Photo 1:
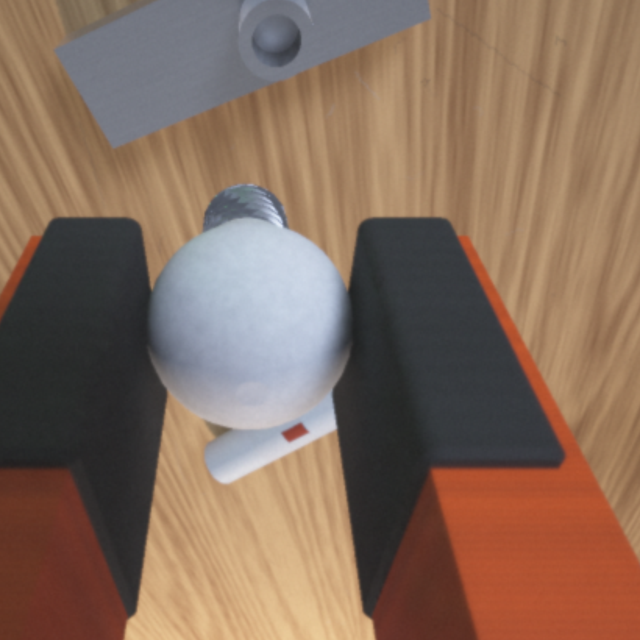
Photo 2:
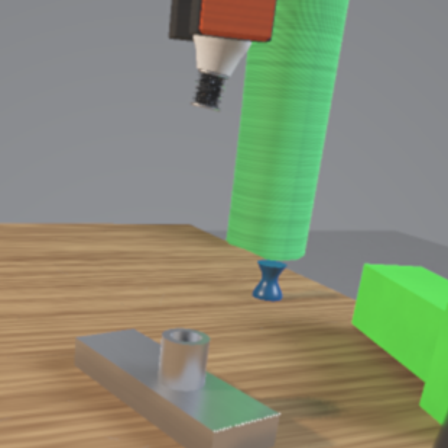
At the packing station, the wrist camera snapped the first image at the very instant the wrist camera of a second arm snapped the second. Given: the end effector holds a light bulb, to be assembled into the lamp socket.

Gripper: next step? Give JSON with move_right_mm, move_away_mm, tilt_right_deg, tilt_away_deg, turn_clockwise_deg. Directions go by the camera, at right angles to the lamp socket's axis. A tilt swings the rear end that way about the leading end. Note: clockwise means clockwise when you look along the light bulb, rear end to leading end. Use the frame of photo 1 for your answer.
{"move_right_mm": 7.5, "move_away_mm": 0.7, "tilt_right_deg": -2, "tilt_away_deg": 8, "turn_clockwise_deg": 0}
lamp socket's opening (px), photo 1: (276, 41)
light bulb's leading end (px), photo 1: (245, 222)
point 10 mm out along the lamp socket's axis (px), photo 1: (278, 53)
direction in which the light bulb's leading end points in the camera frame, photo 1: [-0.03, -0.56, 0.83]
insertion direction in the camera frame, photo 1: [0.00, -0.67, 0.74]
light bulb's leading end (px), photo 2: (205, 108)
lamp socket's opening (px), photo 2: (186, 336)
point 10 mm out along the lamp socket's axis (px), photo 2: (188, 312)
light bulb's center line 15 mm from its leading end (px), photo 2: (215, 63)
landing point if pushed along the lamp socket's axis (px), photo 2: (181, 330)
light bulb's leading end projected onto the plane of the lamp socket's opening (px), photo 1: (247, 41)
